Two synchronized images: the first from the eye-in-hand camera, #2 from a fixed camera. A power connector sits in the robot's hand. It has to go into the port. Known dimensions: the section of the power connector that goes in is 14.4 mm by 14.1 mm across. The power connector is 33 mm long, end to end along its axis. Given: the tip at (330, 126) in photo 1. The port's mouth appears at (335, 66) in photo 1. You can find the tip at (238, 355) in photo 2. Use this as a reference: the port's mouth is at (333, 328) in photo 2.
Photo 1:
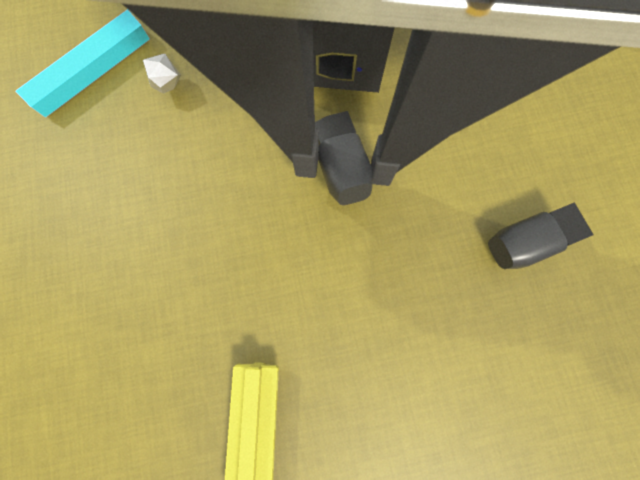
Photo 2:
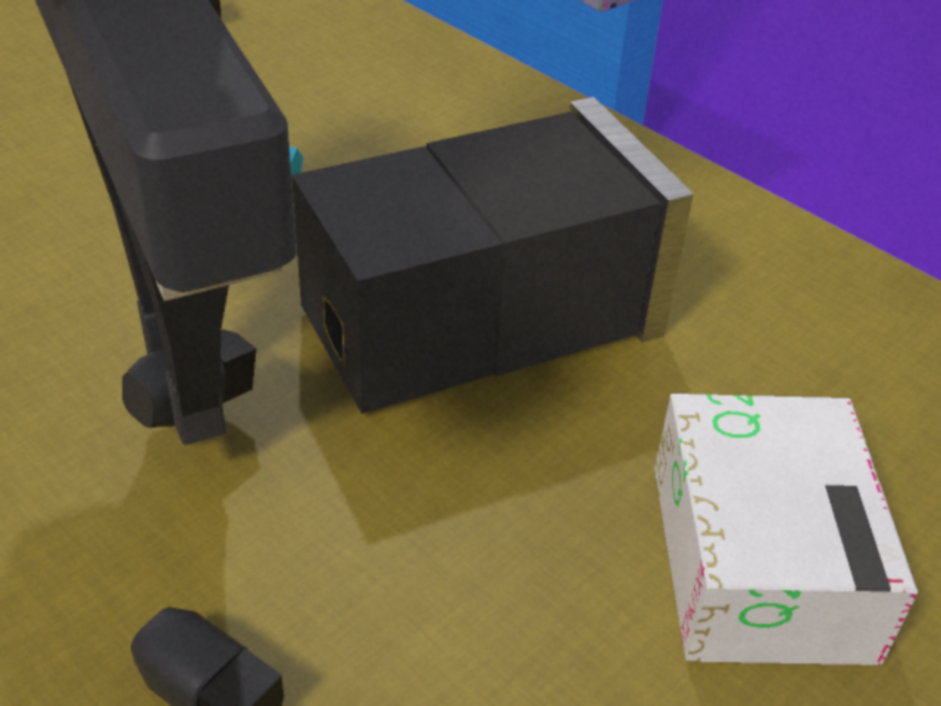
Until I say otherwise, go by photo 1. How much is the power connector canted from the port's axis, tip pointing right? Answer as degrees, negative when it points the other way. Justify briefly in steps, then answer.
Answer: Tip at (330, 126)
30 mm back along its center line: (352, 188)
If it were straight, that would be at (322, 196)
The difference has a component of 28.8 px right
At about 2.6 px/mm, that's 28.8 / 2.6 = 11.1 mm
Its tail end leans asin(11.1 / 30) = 22° that way, so its tip points left
Answer: -22

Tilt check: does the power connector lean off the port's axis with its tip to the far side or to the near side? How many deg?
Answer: far side, 12 deg

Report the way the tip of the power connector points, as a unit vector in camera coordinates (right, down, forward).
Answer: [-0.27, -0.89, 0.38]

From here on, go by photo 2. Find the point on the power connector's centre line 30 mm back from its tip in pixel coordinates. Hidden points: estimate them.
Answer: (147, 396)

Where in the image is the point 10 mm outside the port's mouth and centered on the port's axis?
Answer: (300, 337)

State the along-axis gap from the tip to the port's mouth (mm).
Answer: 28.0 mm

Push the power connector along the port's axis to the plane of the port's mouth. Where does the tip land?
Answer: (334, 330)

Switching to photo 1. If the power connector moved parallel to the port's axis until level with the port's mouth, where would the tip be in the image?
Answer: (337, 66)
